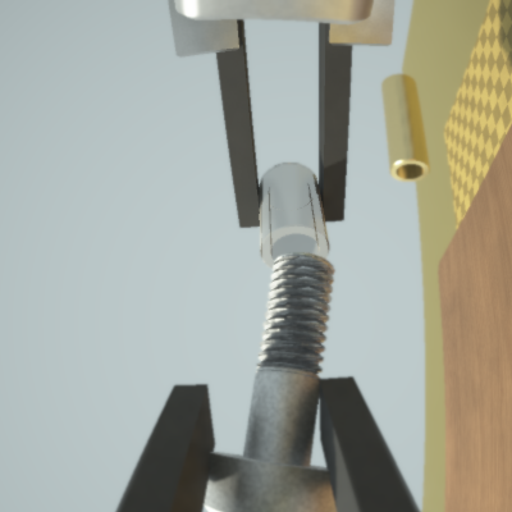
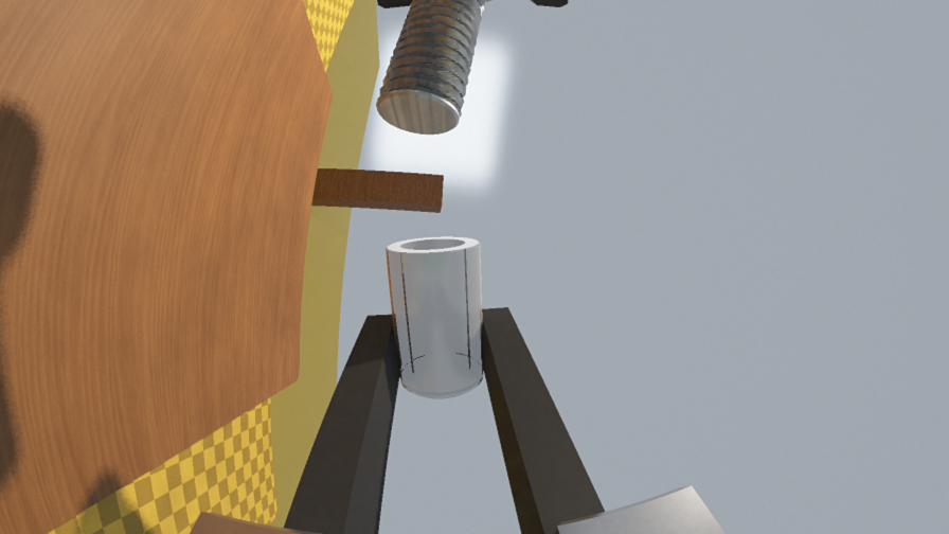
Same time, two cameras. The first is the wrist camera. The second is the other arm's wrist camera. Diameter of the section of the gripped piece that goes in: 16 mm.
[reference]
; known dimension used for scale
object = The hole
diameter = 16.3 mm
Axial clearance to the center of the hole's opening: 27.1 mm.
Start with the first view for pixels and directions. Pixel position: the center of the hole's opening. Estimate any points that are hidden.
(295, 251)
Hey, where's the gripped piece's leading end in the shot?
(304, 265)
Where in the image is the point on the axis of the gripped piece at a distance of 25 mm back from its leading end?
(290, 360)
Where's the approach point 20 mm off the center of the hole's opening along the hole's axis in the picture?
(299, 297)
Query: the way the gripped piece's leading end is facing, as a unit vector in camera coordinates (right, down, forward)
[0.13, -0.95, 0.30]
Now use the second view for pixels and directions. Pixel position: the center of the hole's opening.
(432, 243)
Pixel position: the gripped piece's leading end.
(417, 116)
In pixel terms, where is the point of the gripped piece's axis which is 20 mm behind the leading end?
(438, 37)
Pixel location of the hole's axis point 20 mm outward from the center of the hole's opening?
(428, 162)
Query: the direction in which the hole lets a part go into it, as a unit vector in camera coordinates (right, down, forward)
[0.03, 0.97, 0.23]
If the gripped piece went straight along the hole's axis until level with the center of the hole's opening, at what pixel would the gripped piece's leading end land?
(423, 263)
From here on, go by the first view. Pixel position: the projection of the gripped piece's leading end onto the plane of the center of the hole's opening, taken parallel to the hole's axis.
(297, 199)
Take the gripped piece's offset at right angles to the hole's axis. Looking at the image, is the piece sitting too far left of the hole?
No
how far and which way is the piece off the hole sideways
2.3 mm right
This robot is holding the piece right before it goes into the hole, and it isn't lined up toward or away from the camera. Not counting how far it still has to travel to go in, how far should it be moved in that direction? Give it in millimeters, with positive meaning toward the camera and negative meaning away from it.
-21.8 mm
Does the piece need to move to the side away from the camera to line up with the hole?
Yes
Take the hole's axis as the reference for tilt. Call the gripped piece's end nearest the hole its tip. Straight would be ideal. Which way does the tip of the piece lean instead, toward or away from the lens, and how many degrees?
Toward the lens, 17°
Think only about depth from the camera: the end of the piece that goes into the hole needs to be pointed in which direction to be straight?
Away from the camera
